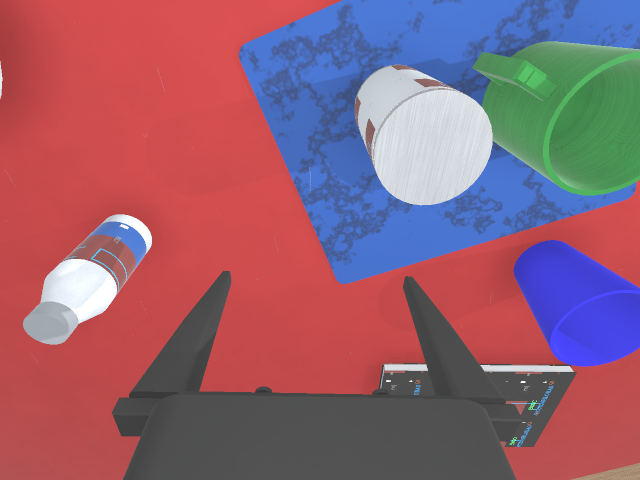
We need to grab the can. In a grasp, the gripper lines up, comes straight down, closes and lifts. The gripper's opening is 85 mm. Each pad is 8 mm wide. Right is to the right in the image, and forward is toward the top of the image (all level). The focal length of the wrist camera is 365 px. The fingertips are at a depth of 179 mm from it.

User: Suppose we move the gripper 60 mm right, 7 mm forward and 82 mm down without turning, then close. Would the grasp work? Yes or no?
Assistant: No

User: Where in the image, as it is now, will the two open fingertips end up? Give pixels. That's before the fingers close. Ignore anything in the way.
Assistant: (343, 193) and (468, 198)

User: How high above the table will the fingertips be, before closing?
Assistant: 98 mm
